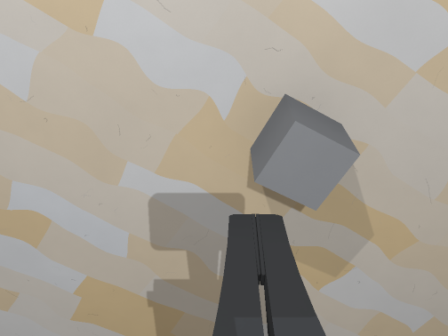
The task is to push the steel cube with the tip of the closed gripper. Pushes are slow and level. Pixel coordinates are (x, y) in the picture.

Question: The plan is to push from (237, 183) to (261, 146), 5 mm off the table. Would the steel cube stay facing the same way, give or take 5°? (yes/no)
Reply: no
